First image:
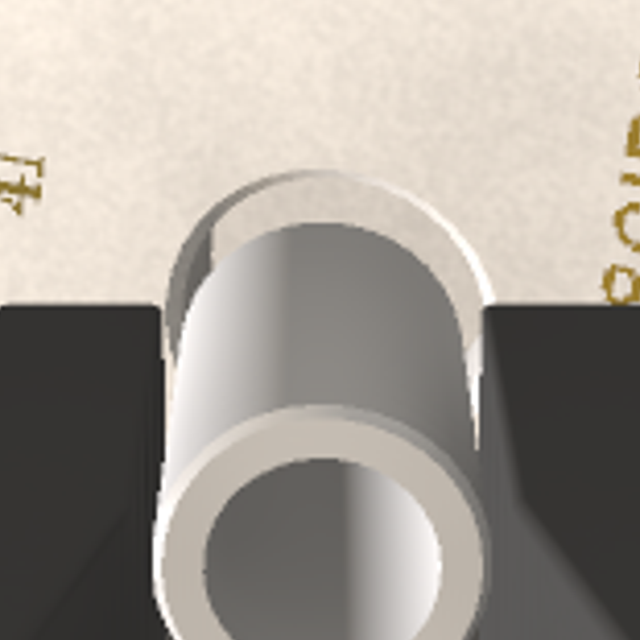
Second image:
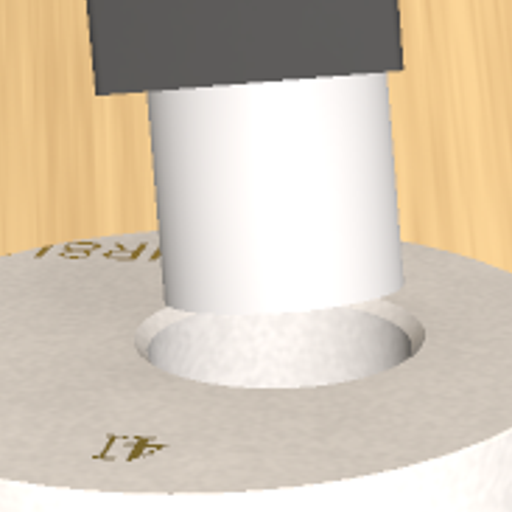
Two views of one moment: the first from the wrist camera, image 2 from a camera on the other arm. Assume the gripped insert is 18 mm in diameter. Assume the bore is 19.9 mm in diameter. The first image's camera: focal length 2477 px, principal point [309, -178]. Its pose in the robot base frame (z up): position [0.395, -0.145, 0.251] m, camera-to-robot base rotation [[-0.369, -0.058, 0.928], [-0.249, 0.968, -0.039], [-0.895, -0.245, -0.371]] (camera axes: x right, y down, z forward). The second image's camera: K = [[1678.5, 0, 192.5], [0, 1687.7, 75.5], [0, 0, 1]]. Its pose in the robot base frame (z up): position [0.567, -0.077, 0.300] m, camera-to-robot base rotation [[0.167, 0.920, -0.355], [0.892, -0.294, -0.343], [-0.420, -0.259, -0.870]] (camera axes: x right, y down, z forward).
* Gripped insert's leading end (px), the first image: [321, 356]
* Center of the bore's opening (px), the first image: [330, 327]
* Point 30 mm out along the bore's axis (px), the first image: [242, 579]
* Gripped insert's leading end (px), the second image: [283, 291]
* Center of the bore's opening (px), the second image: [278, 333]
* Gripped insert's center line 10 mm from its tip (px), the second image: [272, 158]
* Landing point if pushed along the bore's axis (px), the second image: [284, 333]
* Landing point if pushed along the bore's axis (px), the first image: [329, 333]
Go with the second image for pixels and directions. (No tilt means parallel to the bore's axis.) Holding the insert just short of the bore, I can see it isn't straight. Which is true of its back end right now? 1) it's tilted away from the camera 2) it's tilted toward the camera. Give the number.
1
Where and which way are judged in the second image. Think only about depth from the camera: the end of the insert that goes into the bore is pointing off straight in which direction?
Toward the camera
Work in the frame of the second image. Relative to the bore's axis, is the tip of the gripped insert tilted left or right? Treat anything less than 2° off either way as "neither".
Right
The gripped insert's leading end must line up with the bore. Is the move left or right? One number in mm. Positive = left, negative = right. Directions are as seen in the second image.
+0.5
